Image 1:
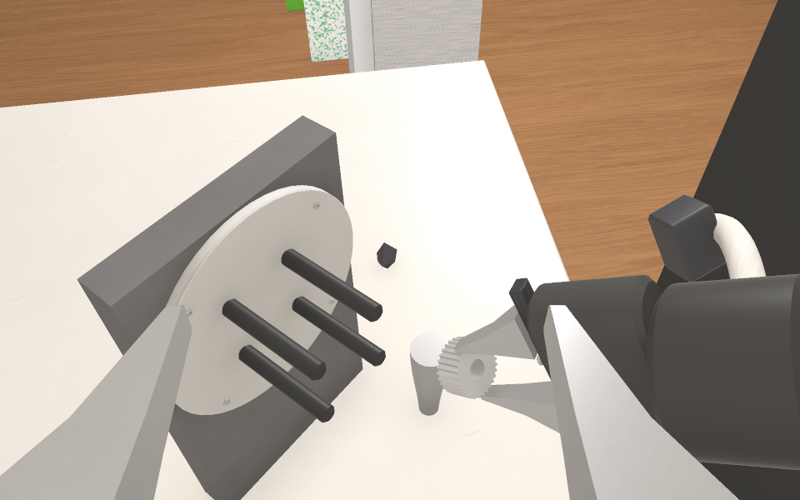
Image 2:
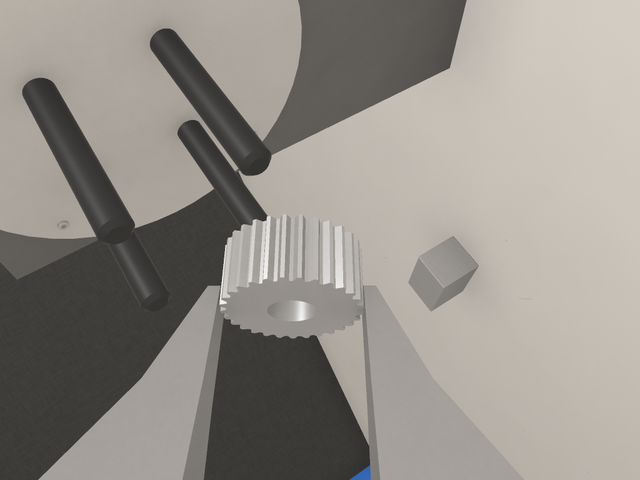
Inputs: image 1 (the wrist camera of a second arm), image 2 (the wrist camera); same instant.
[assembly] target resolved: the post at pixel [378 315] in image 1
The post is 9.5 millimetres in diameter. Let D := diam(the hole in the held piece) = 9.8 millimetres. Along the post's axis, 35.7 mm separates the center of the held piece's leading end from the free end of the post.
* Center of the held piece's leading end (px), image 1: (457, 365)
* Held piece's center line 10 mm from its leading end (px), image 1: (472, 368)
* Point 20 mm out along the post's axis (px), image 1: (412, 336)
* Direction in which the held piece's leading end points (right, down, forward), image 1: [-0.65, -0.03, 0.76]
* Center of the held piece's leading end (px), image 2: (293, 252)
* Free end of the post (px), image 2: (118, 235)
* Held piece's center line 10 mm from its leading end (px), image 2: (292, 295)
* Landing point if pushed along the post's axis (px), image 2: (214, 143)
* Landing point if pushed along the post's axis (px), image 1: (400, 328)

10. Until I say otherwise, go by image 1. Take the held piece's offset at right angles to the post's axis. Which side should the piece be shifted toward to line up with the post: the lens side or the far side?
the lens side

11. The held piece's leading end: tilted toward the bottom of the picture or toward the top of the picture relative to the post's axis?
Down

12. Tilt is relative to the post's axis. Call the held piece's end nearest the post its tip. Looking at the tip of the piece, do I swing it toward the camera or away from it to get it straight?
Toward

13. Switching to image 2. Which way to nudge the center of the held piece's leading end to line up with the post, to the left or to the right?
Left

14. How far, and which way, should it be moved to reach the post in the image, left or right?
31 mm left

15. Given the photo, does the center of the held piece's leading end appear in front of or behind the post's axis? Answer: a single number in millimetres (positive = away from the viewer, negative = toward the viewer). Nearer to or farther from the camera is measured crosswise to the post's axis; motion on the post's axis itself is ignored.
-12

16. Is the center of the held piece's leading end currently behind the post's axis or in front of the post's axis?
In front
